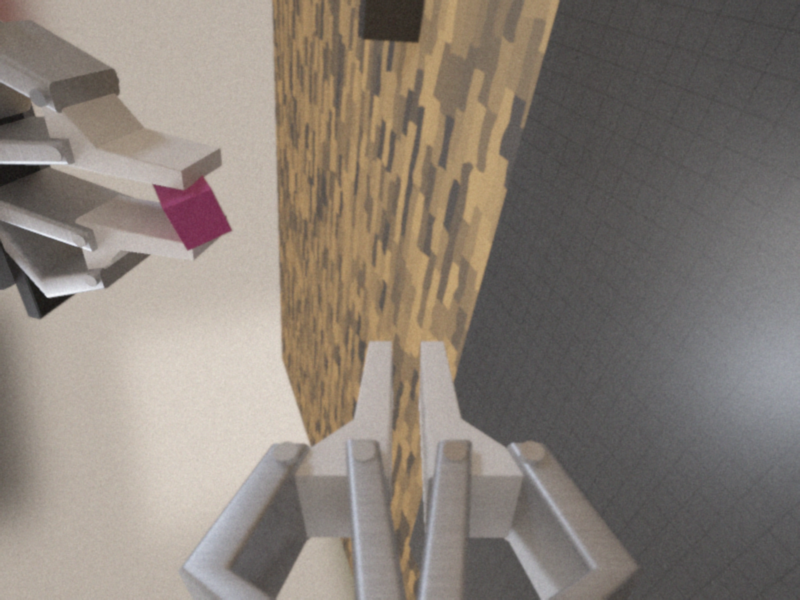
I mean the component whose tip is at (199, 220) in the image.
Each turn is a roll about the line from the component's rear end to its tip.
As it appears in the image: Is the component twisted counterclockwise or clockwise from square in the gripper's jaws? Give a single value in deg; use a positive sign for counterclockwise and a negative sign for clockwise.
+19
